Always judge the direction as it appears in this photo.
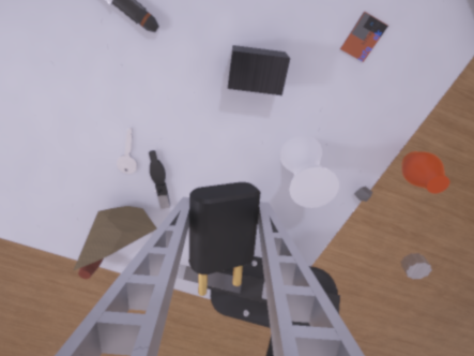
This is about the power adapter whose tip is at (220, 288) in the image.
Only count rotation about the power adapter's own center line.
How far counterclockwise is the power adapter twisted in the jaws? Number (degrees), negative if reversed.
27
